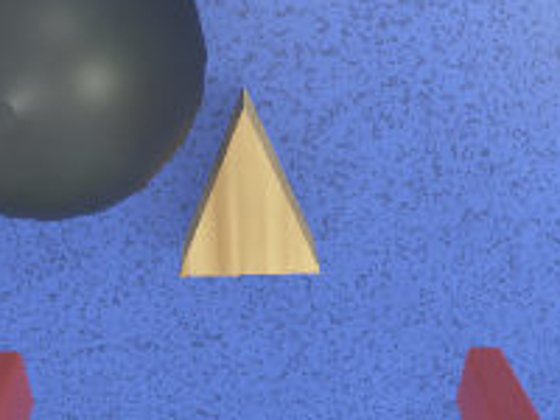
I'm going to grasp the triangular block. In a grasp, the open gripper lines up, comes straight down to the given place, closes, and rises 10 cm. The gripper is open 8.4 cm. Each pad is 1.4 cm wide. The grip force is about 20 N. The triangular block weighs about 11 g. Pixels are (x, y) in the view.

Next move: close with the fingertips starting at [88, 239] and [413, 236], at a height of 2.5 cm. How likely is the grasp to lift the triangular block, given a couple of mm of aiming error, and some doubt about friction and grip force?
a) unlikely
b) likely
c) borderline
a
